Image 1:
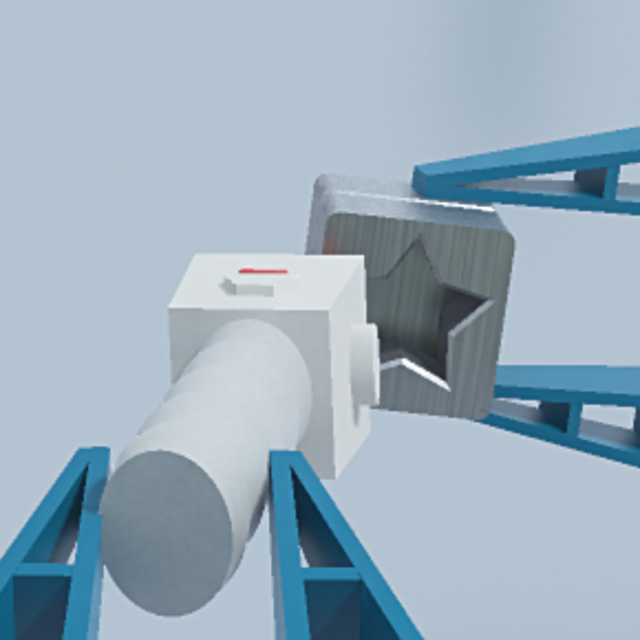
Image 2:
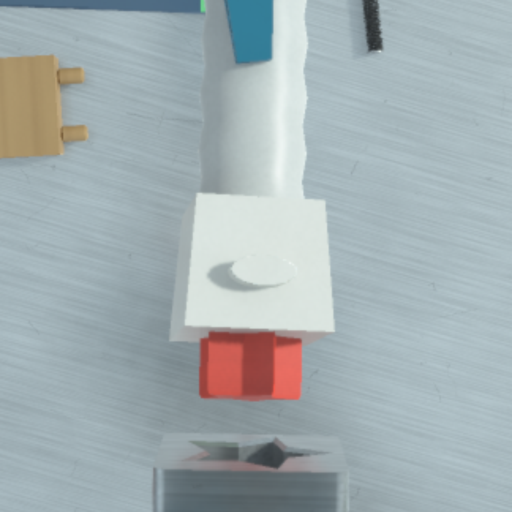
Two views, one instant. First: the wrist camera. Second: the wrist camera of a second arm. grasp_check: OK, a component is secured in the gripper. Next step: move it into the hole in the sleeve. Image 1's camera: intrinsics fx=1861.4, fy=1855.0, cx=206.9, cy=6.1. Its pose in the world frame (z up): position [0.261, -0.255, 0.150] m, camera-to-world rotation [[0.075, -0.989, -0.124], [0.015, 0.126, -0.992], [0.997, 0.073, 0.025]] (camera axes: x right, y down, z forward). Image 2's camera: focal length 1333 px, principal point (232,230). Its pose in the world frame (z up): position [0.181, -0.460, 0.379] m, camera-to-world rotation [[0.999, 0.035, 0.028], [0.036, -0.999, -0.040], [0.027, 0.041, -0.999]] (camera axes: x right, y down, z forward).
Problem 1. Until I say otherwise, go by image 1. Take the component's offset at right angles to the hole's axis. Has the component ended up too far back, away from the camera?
No

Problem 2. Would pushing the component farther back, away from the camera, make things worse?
No

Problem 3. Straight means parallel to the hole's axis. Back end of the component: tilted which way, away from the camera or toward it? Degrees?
Toward the camera, 6°

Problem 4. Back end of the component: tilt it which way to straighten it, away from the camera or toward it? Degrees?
Away from the camera, 6°

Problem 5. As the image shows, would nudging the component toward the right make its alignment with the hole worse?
No

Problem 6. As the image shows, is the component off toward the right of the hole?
No

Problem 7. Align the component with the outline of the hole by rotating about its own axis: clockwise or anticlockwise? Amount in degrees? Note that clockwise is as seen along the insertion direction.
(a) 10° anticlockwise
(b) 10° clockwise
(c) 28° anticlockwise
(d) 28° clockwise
b

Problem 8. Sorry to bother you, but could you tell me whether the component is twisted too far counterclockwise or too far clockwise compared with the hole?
Counterclockwise
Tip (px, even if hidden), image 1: (295,321)
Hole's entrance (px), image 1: (409,317)
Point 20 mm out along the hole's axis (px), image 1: (428,366)
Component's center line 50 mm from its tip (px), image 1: (216,450)
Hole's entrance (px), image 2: (251,451)
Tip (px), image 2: (247,397)
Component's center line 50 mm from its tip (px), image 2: (253,93)
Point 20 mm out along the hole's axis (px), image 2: (253,314)
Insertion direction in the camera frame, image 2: [-0.02, 1.00, 0.04]
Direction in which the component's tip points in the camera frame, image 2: [-0.02, 0.98, -0.19]
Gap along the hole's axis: 5.2 mm
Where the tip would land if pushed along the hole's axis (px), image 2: (246,430)
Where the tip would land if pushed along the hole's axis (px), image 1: (293,309)

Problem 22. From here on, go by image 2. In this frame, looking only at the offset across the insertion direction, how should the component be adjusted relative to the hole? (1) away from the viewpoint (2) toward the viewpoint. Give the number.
2

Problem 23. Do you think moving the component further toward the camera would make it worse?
No
